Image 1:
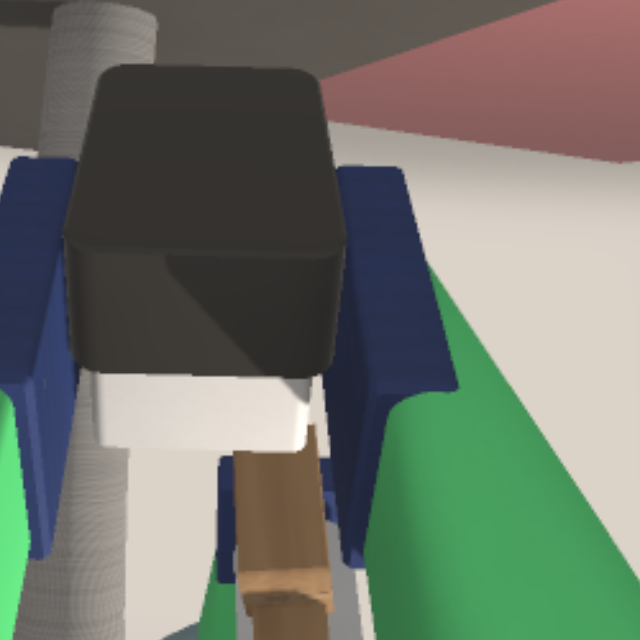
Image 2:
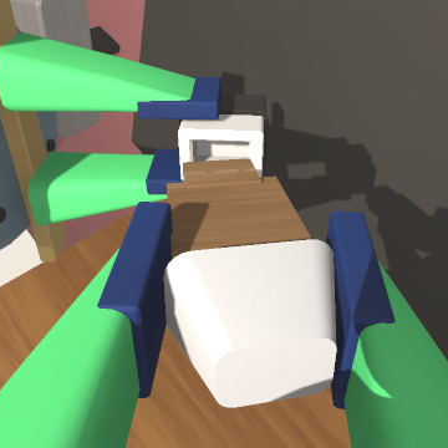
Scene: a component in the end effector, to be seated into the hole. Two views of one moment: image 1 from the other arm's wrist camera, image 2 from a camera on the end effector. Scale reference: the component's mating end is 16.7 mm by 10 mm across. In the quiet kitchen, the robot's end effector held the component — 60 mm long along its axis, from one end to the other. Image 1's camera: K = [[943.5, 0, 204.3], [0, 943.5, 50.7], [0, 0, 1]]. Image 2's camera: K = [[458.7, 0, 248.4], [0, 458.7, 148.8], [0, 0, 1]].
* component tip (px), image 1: (278, 494)
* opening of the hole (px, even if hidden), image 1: (202, 343)
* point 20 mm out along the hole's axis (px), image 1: (198, 476)
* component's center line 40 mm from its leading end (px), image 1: (297, 616)
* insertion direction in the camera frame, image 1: [0.02, -0.88, -0.48]
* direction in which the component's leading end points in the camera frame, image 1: [-0.12, -0.74, -0.66]
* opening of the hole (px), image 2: (220, 157)
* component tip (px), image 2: (216, 177)
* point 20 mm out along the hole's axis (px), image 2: (214, 196)
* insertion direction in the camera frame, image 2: [0.03, -0.51, 0.86]
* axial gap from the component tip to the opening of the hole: 24 mm
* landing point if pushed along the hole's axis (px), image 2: (224, 132)
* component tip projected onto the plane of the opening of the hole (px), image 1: (291, 338)
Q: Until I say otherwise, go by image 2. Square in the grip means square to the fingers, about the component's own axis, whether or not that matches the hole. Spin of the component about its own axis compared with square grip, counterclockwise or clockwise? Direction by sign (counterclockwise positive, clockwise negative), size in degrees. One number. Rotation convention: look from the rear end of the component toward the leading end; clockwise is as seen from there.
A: +1
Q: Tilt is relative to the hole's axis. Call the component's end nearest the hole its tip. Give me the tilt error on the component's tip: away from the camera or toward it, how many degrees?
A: Away from the camera, 10°
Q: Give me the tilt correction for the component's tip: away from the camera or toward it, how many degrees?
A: Toward the camera, 10°
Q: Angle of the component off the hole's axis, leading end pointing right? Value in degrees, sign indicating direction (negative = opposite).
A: -12
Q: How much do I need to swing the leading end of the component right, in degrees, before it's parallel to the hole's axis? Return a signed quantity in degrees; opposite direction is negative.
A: +12
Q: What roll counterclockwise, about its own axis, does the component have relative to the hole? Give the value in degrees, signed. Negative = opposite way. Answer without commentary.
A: -1
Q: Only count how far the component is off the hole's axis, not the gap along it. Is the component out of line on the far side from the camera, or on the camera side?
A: On the camera side, 9 mm.
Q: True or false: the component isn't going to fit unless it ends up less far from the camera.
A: False
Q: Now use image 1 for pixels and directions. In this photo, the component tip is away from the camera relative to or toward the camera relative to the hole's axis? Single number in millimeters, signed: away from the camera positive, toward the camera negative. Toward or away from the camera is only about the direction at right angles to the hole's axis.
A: +2
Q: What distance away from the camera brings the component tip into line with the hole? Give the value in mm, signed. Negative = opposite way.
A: -2
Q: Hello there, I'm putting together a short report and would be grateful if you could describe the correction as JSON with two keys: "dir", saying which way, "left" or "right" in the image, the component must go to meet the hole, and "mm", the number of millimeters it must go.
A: {"dir": "left", "mm": 9}
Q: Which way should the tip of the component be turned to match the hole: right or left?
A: Right
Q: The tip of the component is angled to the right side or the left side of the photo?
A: It is angled to the left side.
